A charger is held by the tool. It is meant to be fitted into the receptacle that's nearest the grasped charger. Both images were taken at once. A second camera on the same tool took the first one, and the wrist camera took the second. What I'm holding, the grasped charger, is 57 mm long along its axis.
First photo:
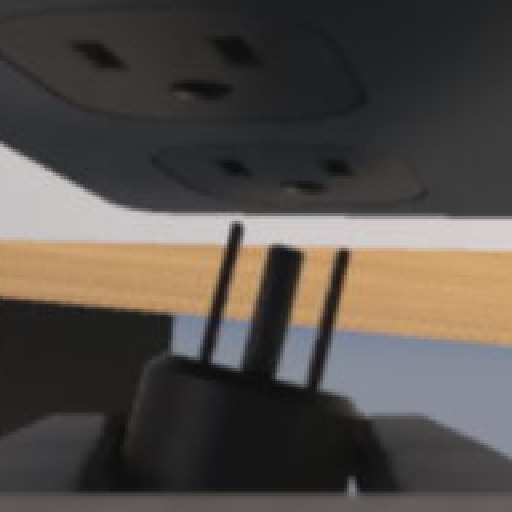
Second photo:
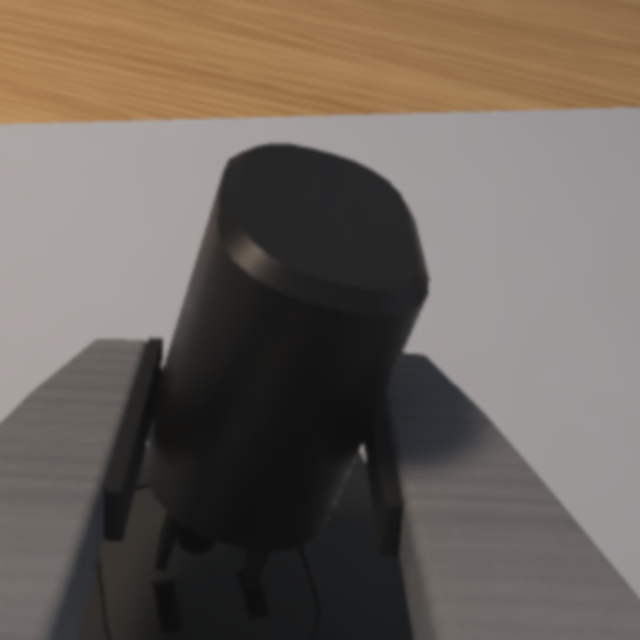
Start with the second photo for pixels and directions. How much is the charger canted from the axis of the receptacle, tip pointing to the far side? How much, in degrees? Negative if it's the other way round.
-3
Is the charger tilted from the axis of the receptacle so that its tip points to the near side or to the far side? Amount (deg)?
3 degrees to the near side
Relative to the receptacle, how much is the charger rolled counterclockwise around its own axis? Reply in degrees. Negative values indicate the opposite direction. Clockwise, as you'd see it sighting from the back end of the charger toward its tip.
-16
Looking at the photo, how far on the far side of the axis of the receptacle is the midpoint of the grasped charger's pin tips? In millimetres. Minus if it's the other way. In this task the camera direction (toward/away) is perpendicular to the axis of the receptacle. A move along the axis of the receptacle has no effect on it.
-0.4
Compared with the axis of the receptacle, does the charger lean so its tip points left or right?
left
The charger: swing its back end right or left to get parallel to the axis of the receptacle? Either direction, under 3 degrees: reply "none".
left
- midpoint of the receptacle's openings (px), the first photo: (292, 177)
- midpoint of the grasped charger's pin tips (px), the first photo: (289, 242)
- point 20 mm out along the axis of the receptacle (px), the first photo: (283, 340)
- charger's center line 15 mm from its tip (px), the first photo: (260, 364)
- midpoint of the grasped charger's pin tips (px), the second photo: (208, 533)
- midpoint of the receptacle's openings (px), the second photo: (204, 567)
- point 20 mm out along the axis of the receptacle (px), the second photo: (214, 474)
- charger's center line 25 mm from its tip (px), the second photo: (254, 405)
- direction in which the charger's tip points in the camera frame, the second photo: [-0.27, 0.86, 0.43]
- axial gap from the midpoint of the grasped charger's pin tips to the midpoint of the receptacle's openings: 8.2 mm
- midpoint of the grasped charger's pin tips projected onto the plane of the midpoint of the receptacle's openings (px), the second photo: (204, 569)
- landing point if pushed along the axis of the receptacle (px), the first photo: (293, 177)
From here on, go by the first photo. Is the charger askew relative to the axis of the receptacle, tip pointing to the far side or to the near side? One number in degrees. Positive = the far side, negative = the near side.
-3
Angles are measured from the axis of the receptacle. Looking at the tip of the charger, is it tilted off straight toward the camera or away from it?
Toward
